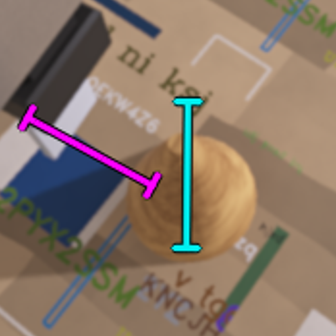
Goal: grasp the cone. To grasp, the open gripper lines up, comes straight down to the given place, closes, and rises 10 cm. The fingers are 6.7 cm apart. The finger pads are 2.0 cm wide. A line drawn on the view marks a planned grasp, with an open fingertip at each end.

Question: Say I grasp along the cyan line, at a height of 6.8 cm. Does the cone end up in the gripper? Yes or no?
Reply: Yes
